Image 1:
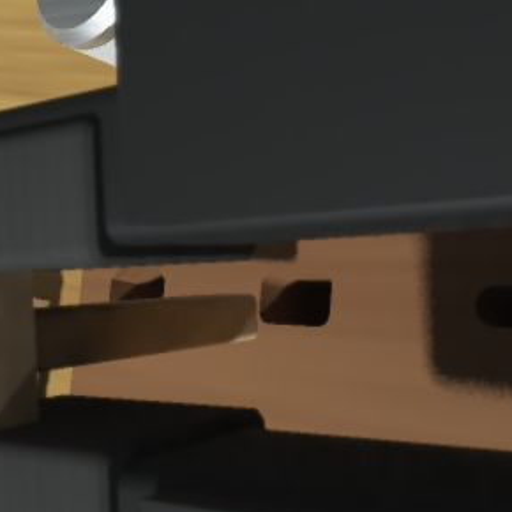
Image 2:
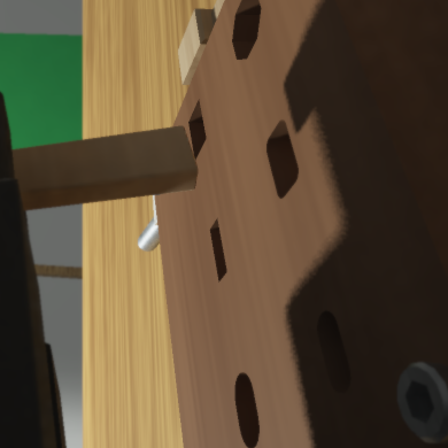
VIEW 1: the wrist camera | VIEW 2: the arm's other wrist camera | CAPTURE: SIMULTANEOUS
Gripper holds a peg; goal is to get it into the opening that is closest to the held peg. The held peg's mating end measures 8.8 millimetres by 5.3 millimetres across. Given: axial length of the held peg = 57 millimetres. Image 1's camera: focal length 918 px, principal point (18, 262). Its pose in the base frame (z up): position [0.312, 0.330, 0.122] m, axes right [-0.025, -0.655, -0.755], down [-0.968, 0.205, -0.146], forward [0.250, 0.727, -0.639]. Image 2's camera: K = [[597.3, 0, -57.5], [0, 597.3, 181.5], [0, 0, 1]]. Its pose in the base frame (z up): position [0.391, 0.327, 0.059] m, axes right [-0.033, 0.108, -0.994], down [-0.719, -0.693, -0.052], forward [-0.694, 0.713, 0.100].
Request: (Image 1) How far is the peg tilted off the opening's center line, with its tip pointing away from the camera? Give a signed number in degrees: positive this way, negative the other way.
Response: 8
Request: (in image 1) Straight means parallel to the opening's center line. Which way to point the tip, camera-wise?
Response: Toward the camera.
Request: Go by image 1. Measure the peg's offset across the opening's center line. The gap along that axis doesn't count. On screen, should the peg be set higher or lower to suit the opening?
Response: higher
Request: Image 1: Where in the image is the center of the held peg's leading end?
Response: (224, 316)
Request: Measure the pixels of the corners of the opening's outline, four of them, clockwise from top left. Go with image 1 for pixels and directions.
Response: (262, 272), (333, 273), (328, 327), (257, 323)
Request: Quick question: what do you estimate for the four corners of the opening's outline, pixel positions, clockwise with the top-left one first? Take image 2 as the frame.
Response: (283, 114), (300, 175), (279, 203), (264, 144)
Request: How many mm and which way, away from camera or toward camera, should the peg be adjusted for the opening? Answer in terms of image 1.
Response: 1.7 mm toward the camera.
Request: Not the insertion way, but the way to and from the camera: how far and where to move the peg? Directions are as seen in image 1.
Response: 1.7 mm closer to the camera
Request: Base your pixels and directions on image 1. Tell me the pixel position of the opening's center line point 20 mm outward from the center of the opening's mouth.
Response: (192, 277)
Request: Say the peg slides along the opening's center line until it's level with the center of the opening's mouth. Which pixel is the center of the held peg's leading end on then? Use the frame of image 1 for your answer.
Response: (277, 325)
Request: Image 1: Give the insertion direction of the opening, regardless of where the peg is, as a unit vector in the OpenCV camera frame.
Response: [0.76, 0.15, 0.64]
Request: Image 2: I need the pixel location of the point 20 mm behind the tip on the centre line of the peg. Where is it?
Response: (49, 175)
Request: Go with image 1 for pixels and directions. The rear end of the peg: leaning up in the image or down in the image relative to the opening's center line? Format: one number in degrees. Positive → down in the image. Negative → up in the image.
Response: 8
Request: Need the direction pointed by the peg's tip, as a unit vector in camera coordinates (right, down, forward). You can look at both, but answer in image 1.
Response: [0.69, -0.02, 0.73]
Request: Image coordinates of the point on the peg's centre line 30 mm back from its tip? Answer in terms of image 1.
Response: (57, 335)
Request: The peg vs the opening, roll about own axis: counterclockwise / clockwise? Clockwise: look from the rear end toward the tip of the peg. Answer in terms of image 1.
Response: counterclockwise
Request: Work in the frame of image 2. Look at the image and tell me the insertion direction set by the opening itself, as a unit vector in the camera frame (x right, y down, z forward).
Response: [0.99, 0.05, -0.10]
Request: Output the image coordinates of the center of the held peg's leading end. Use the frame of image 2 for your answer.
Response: (189, 157)
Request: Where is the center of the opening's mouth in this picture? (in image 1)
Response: (294, 299)
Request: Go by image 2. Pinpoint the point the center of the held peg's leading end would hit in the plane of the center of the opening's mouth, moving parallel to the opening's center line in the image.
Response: (268, 160)
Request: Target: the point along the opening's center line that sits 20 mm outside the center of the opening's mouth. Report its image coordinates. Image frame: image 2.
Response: (130, 152)
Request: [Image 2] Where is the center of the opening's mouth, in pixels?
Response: (281, 158)
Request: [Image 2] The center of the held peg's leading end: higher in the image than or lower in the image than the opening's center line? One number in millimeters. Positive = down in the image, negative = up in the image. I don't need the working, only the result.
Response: 0.4
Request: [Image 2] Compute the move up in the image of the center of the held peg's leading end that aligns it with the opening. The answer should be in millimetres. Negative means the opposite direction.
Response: 0.4
